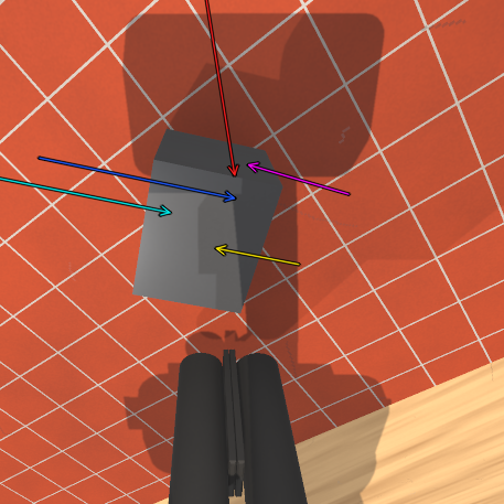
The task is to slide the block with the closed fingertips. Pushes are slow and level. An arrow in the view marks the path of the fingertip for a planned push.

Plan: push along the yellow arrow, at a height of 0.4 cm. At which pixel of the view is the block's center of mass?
[202, 218]

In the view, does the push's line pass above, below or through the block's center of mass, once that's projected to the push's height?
Below it

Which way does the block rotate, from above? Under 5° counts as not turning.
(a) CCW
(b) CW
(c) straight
b
